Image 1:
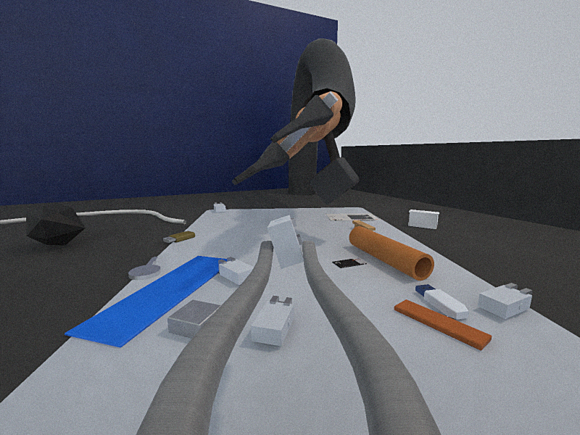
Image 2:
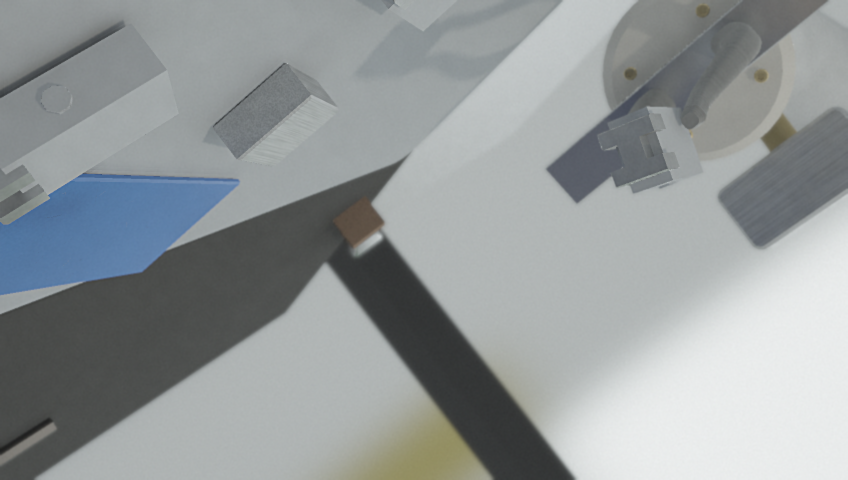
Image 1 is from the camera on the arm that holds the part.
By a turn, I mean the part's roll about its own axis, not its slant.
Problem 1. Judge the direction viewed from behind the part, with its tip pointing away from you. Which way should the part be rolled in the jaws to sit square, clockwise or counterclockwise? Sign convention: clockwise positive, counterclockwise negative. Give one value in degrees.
+18.2

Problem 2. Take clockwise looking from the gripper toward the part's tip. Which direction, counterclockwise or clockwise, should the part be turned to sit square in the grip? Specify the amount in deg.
clockwise, 18.2 deg

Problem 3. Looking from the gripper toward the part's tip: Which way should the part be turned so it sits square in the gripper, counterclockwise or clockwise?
clockwise

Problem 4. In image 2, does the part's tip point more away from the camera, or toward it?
toward
